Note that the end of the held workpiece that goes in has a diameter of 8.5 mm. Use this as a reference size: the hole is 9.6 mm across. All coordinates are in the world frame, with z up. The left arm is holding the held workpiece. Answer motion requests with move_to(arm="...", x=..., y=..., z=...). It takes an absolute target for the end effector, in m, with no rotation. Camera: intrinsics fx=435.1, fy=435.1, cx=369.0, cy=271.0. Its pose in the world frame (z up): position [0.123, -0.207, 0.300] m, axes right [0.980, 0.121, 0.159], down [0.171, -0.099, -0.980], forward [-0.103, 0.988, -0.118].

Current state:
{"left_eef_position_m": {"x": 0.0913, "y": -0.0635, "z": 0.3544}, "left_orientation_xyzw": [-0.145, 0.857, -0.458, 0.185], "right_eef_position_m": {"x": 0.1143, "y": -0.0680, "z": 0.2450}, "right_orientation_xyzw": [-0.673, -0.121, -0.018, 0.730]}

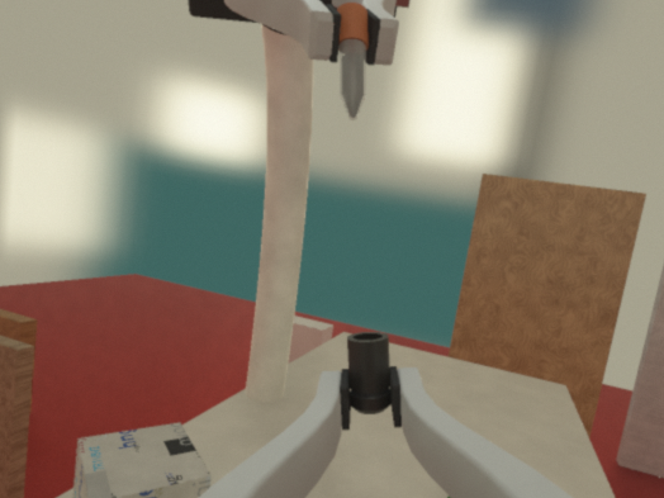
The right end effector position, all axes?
{"x": 0.1143, "y": -0.0680, "z": 0.2450}
